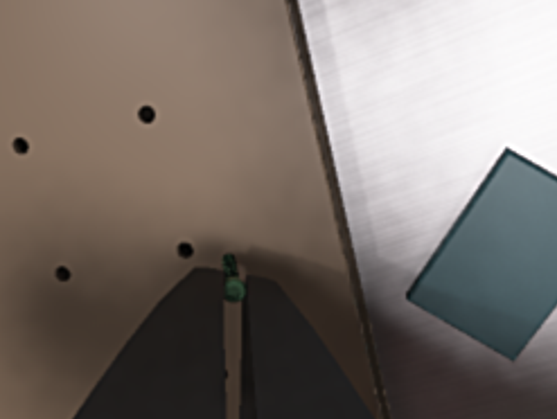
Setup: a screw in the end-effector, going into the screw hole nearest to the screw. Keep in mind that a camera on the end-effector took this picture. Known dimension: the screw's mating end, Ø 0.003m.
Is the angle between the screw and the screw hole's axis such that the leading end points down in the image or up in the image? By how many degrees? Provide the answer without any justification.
down, 1 degree
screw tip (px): (228, 259)
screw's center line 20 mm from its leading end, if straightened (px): (205, 292)
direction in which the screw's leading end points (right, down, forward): [-0.04, -0.33, 0.94]
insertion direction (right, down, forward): [0.22, -0.34, 0.91]
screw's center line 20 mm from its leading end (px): (233, 291)
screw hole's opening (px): (185, 250)

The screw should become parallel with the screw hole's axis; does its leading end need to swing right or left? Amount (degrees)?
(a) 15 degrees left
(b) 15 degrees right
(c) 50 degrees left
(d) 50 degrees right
b

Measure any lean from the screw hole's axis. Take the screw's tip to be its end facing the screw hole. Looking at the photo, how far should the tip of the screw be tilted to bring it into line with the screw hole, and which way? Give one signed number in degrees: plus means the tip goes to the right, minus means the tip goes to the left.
15°

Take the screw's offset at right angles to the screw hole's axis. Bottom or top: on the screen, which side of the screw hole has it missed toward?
bottom

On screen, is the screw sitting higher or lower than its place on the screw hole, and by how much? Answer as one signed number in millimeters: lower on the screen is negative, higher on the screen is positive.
-1 mm
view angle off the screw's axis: 18 degrees
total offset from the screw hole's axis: 10 mm
